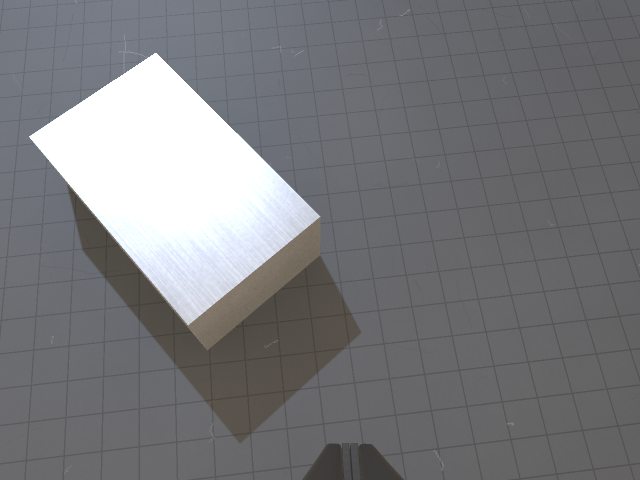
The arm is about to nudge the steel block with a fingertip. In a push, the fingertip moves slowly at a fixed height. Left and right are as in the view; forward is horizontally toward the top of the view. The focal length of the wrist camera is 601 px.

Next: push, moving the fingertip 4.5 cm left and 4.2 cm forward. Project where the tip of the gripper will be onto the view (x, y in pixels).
(169, 286)

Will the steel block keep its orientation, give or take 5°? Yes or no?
No

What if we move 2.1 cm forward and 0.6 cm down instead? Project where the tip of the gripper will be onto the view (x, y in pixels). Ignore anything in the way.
(346, 373)
